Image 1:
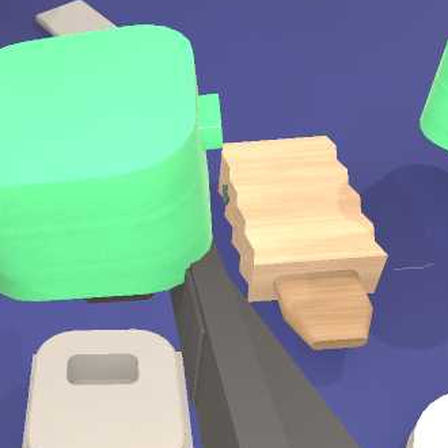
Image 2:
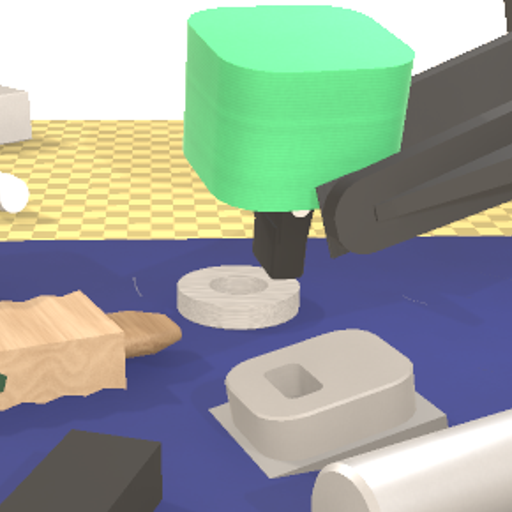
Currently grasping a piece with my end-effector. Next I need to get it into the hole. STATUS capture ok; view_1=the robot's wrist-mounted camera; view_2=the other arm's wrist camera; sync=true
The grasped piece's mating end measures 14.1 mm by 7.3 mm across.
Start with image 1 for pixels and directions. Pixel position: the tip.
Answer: [119, 287]
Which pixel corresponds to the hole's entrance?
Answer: [102, 369]
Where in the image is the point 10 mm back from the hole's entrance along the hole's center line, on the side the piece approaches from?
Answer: [100, 335]
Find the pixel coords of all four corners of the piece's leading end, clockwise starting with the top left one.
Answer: [87, 276], [154, 271], [153, 299], [84, 303]
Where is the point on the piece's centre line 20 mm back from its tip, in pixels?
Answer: [99, 216]
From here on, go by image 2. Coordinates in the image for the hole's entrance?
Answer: [292, 380]
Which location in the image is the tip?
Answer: [277, 264]
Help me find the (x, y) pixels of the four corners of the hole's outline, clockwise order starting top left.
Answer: [260, 373], [296, 361], [326, 387], [289, 400]
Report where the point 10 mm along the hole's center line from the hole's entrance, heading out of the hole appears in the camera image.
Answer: [286, 338]
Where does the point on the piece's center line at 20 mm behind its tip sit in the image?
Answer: [286, 171]
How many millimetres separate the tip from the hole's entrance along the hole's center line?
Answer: 25 mm
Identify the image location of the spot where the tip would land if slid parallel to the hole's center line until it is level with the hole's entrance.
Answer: [292, 370]
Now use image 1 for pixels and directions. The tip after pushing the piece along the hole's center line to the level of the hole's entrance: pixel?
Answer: [122, 375]
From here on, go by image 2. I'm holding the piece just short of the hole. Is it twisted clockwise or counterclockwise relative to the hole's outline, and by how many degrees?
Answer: Clockwise, 5 degrees.
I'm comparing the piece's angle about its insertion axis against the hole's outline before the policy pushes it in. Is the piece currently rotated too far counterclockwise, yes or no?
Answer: No.
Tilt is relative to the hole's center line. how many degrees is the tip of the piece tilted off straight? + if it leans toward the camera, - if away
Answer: -5°
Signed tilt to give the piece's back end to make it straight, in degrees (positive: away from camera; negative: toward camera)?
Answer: +5°
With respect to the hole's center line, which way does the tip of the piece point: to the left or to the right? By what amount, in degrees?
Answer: 13° left
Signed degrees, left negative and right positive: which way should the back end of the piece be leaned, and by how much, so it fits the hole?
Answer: -13°
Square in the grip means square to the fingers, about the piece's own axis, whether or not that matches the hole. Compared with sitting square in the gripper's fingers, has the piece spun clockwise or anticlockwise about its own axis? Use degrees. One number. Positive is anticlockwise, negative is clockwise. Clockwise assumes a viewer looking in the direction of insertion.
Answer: -5
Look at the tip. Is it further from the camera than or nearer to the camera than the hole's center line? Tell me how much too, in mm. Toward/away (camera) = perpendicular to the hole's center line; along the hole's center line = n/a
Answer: 5 mm further
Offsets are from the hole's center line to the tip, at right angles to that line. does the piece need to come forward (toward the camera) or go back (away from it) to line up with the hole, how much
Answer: forward, 5 mm
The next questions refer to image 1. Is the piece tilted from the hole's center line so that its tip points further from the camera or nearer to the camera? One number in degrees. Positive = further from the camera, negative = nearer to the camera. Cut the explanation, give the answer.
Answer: 10
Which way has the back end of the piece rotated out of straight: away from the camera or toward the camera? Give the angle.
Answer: Toward the camera, 10°
